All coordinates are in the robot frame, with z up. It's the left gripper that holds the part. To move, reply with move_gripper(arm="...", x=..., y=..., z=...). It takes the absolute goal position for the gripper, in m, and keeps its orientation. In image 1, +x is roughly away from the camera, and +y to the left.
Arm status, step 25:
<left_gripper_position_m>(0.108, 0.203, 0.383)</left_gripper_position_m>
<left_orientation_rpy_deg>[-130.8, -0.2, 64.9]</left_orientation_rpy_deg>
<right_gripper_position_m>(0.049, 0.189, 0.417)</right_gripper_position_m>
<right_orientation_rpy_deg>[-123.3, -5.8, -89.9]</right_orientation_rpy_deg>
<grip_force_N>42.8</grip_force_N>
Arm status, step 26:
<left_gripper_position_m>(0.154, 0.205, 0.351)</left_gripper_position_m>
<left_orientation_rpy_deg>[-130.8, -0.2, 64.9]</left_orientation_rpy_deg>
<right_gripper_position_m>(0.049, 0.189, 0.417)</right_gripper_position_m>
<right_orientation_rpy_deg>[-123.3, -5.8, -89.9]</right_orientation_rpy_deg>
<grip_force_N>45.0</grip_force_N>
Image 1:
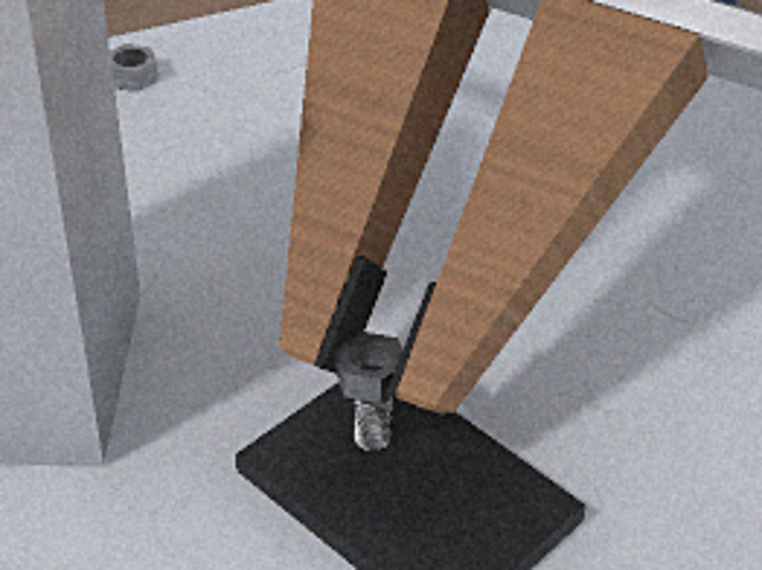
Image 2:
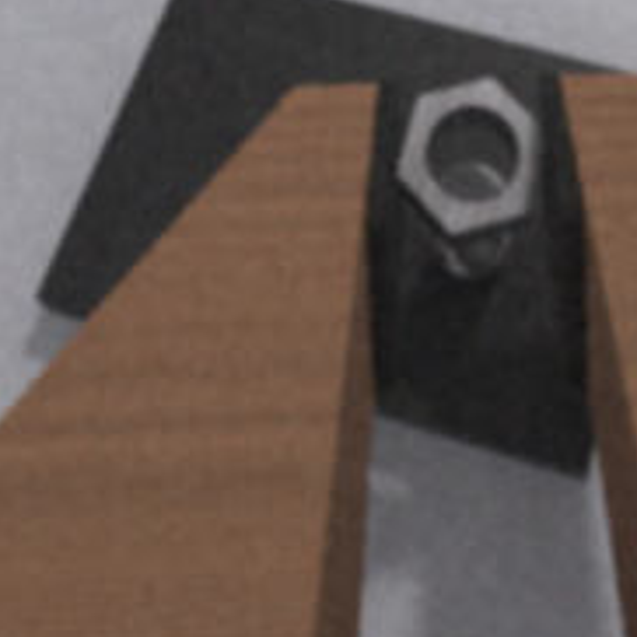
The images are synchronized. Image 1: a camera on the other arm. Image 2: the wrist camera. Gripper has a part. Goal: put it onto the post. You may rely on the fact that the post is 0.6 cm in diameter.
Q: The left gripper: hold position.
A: move_gripper(arm="left", x=0.154, y=0.205, z=0.351)
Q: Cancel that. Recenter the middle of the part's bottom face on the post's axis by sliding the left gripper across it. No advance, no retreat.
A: move_gripper(arm="left", x=0.155, y=0.205, z=0.351)
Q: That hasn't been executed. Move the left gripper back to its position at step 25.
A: move_gripper(arm="left", x=0.108, y=0.203, z=0.383)
